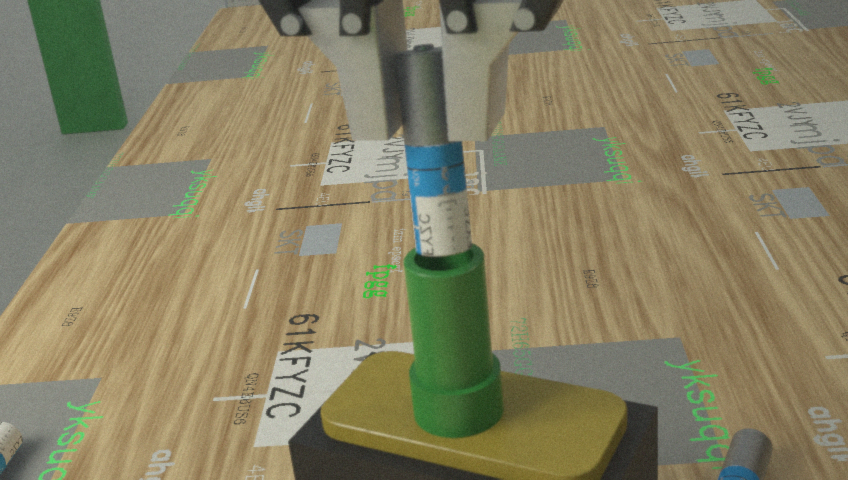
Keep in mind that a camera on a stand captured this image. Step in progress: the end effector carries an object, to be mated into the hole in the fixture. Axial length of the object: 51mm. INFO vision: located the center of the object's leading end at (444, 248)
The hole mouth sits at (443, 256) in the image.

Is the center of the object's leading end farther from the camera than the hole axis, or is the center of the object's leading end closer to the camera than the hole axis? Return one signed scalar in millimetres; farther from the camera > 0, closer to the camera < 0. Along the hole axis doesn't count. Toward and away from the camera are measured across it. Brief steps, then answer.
Leading end at (444, 248), hole at (443, 256)
Gap along the axis ≈ 3.8 mm
Pushed straight in, it lands at (445, 262)
Its miss has a component of 5.5 px closer to the camera
Scale that way ≈ 1.8 px/mm
Offset = 5.5 / 1.8 = 3.1 mm
Final answer: -3.1
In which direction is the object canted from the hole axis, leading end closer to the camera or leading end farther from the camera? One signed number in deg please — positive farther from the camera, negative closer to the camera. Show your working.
If it were straight, the object would be seen about 63° from end-on
It's seen about 75° from end-on
Its top leans 75 - 63 = 12° farther from the camera, so its leading end points closer to the camera
Final answer: -12
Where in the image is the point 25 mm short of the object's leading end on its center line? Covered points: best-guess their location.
(434, 151)
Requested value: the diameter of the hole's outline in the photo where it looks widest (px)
60
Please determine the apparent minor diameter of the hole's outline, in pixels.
28
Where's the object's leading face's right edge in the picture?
(472, 245)
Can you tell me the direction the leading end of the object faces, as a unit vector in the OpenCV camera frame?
[0.10, 0.96, 0.26]
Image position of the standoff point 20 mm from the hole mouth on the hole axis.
(436, 185)
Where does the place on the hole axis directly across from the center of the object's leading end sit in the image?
(442, 243)
